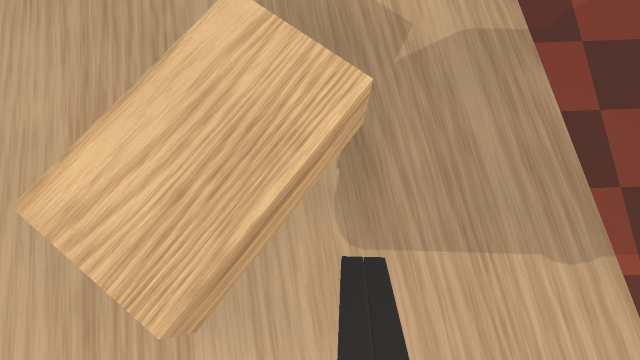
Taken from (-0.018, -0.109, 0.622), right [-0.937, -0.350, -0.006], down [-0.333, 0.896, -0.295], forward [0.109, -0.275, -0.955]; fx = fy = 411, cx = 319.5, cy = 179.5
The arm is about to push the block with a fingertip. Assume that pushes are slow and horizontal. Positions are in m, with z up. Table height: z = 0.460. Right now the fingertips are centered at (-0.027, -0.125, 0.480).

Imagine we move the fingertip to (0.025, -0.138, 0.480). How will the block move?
It slides along with almost no turn.
